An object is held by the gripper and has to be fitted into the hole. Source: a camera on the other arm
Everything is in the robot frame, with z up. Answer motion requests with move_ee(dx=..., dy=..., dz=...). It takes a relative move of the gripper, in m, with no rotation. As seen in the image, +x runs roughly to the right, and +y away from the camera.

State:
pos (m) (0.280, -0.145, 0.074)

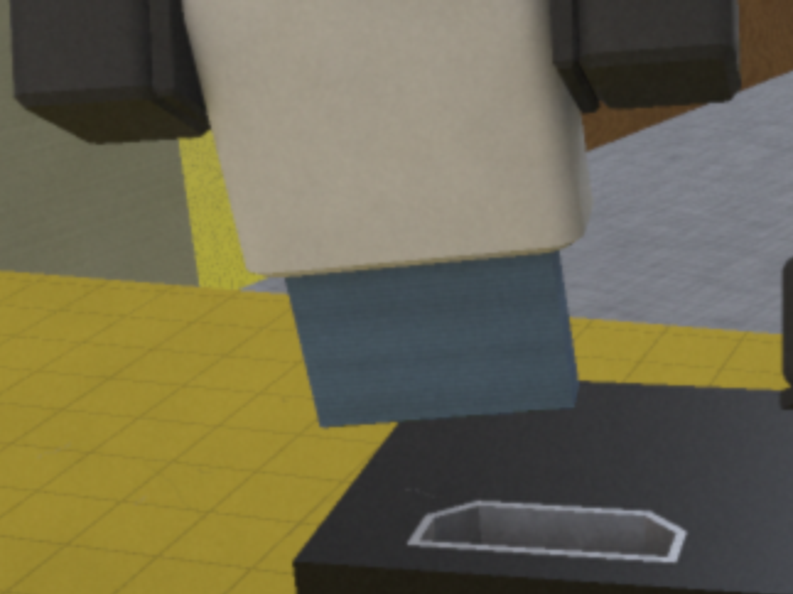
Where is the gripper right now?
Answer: (0.280, -0.145, 0.074)
